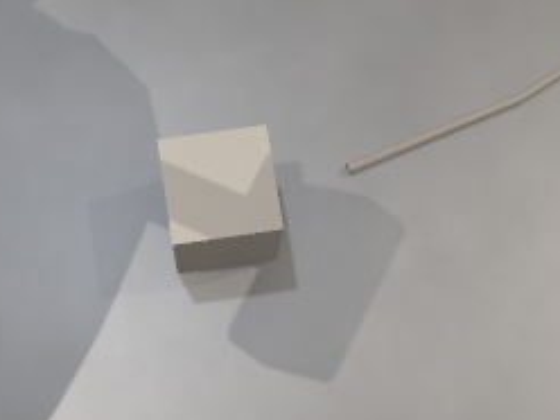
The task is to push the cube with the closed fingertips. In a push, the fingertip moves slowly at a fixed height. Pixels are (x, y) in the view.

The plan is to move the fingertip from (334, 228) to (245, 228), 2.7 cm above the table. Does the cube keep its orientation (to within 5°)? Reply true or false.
false
